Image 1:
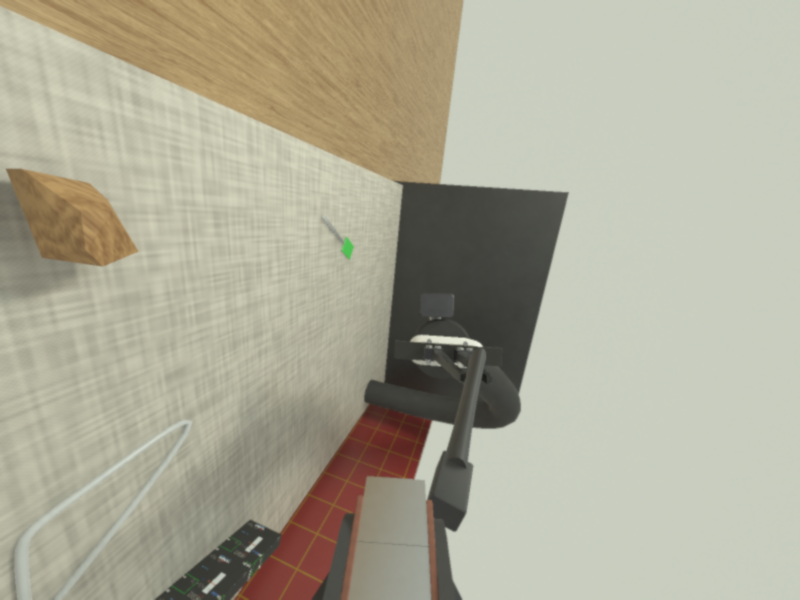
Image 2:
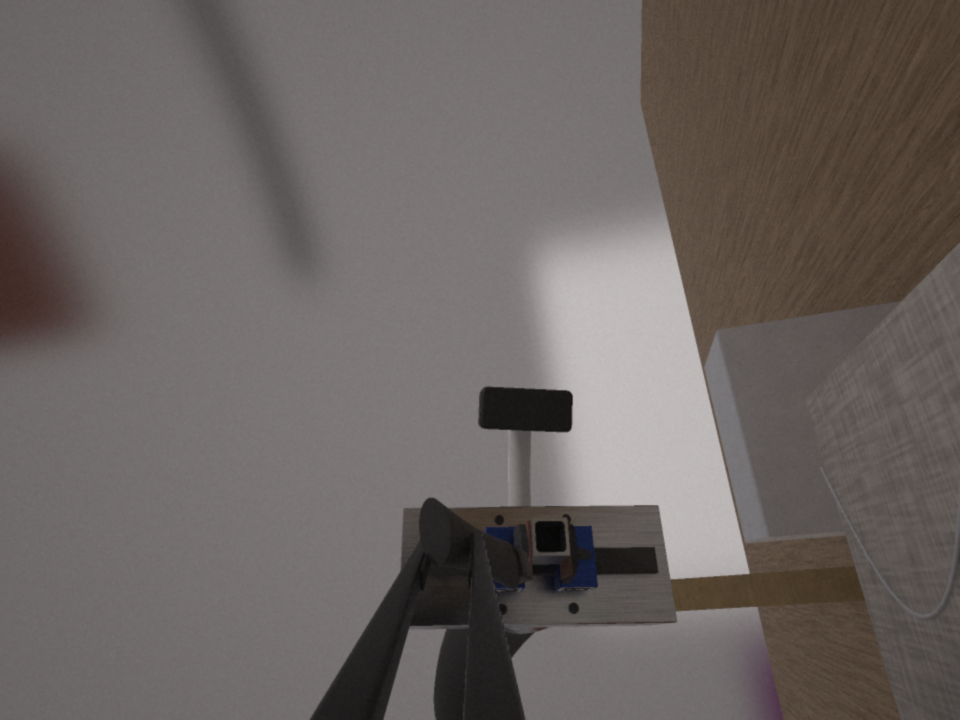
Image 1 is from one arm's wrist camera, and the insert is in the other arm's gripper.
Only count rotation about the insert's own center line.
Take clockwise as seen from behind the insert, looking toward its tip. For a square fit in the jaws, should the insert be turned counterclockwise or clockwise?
clockwise
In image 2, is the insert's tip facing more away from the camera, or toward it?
away
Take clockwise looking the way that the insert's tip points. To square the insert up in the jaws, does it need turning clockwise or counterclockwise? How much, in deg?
clockwise, 11°
